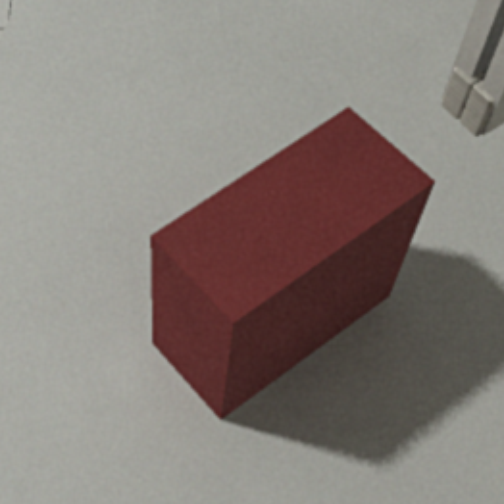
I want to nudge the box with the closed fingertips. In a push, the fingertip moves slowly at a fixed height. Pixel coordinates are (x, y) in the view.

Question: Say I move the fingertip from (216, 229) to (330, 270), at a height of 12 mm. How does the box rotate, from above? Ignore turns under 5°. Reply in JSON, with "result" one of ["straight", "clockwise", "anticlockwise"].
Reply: {"result": "clockwise"}
